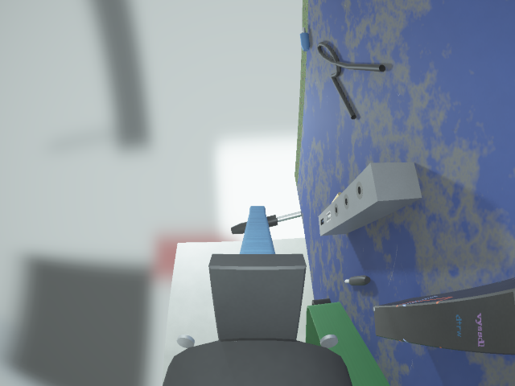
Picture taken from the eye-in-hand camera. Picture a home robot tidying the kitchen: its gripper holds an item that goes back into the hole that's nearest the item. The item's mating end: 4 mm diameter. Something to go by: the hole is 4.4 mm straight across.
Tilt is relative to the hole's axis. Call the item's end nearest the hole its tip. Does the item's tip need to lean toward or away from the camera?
It needs to lean away from the camera.
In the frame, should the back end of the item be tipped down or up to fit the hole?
up
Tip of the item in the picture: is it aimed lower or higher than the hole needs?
higher
